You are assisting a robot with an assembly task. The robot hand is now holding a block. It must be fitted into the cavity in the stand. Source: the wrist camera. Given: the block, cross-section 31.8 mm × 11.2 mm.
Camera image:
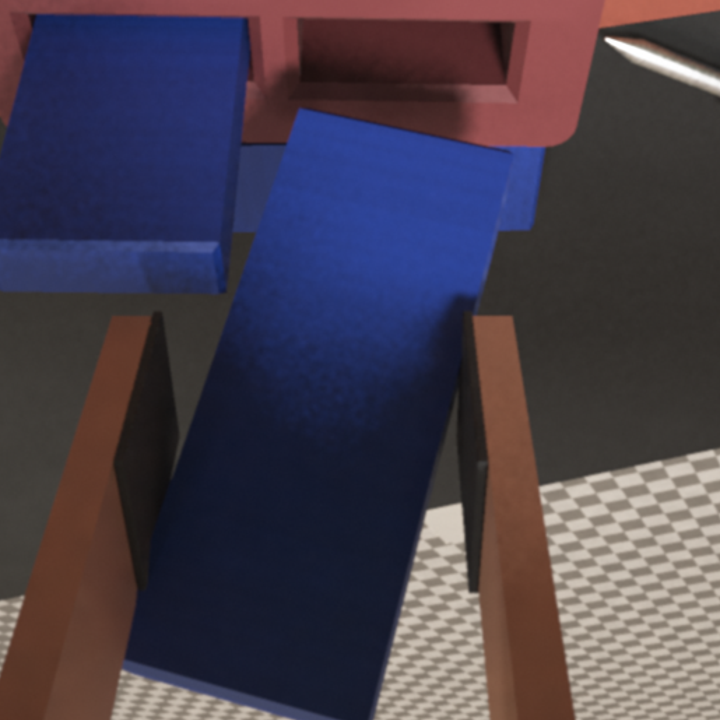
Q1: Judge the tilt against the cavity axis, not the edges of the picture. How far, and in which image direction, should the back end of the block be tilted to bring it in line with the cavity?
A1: 15° to the right

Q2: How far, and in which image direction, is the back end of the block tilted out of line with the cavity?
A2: 15° to the left

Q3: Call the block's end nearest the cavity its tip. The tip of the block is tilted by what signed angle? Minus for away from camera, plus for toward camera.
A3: +12°

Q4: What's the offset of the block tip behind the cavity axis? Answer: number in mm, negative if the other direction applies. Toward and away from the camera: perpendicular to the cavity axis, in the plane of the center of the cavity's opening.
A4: -0.2

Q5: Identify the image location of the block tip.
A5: (407, 145)

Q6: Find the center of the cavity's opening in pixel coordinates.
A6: (404, 61)

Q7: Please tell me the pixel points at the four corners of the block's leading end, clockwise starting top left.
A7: (308, 107), (508, 150), (503, 182), (313, 141)

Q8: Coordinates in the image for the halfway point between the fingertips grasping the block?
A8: (315, 375)

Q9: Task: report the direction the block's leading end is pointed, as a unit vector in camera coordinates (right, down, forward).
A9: [0.26, -0.89, 0.37]

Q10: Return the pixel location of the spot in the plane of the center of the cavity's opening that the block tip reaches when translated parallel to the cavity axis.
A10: (405, 60)

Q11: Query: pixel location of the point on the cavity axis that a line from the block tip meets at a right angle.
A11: (406, 146)
